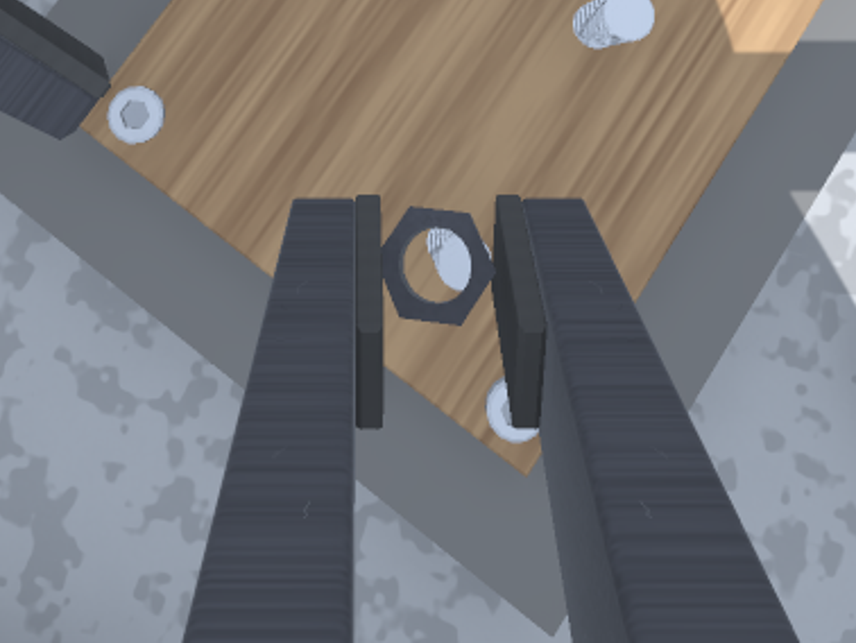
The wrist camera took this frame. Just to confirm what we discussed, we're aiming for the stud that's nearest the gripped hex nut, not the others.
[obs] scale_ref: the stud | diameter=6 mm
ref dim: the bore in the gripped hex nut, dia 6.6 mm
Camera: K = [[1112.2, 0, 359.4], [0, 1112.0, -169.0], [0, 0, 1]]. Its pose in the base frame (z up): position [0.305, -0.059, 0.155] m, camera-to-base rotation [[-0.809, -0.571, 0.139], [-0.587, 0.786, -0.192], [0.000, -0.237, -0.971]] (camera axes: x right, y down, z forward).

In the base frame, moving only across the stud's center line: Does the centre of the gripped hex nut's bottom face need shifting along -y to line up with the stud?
Yes
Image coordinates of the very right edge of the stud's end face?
[492, 262]
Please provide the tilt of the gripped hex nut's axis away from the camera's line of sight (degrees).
3°
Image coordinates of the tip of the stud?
[464, 262]
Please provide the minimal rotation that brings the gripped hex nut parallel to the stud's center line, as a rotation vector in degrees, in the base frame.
[-2, -10, 0]
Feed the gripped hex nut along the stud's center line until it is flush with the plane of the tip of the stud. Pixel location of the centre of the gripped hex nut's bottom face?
[430, 248]
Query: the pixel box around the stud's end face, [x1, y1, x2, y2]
[437, 234, 492, 291]
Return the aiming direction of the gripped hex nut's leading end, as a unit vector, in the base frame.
[-0.17, 0.03, -0.98]
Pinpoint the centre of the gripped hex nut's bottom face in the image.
[438, 264]
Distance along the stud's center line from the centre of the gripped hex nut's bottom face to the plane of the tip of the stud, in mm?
Unclear when looking along the axis: roughly 10 to 24 mm. A side view would settle it.
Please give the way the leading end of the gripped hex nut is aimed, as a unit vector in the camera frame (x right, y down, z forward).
[0.12, 0.36, 0.93]
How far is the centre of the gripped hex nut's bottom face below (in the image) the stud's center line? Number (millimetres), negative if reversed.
-1
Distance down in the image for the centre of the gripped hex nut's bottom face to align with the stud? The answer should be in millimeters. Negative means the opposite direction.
1
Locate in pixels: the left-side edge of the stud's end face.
[437, 262]
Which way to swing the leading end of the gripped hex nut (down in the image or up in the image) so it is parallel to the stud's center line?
Up
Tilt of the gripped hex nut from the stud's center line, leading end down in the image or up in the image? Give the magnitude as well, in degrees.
Down, 7°
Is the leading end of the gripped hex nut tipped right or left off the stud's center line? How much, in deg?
Right, 7°
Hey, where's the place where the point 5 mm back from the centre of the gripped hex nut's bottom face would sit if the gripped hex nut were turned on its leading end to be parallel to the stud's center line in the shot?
[441, 272]
